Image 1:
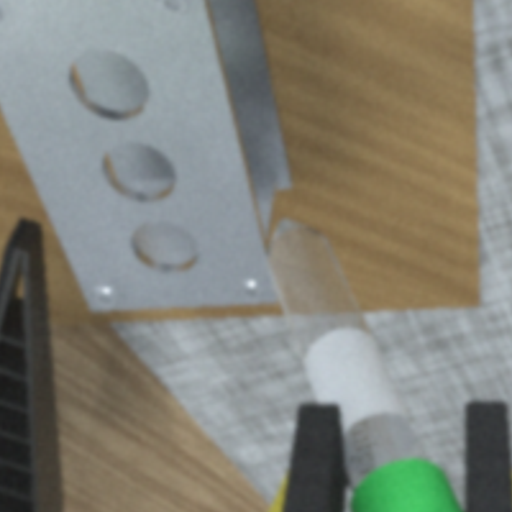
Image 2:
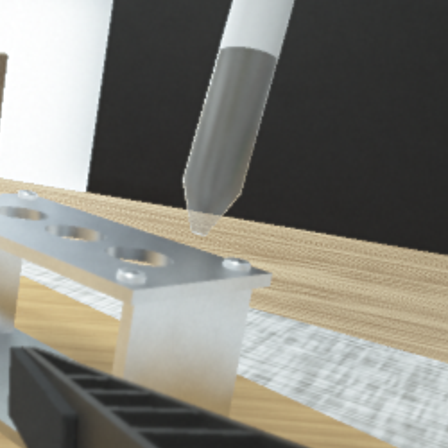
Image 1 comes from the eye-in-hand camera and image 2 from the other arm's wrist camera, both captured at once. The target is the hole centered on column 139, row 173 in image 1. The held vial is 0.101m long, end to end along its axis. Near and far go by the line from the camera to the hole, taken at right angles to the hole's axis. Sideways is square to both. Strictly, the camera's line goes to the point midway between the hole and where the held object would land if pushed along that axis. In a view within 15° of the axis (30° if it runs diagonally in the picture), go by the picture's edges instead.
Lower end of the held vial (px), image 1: (285, 226)
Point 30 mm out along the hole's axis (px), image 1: (114, 267)
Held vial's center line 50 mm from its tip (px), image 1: (342, 359)
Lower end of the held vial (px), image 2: (198, 233)
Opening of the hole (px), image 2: (75, 232)
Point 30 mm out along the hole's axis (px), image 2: (91, 118)
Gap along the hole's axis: 2.1 mm
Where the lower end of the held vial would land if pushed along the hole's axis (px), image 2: (196, 241)
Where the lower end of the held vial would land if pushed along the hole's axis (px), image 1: (286, 219)
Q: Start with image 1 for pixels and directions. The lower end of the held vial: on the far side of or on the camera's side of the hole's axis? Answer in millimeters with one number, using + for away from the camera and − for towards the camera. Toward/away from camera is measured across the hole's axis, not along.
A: 2.5
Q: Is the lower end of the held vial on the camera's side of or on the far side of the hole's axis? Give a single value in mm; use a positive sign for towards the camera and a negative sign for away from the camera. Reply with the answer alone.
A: -2.5
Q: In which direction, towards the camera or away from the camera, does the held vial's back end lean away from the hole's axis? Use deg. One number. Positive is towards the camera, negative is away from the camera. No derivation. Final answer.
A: 13
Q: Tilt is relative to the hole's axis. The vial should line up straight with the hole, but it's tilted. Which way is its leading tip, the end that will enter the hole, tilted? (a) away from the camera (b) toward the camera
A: a
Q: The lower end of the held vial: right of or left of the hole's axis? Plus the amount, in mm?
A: Right, 33.0 mm
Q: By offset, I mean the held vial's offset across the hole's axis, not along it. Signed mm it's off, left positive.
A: -33.0 mm
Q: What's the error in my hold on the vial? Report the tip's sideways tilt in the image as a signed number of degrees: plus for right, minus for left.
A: -15°
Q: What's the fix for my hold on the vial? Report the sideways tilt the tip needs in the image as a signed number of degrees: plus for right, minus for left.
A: 15°
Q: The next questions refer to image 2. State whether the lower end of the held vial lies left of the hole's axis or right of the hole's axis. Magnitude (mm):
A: Right, 30.0 mm
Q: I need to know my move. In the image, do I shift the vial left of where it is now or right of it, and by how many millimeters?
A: Left of it, 30.0 mm
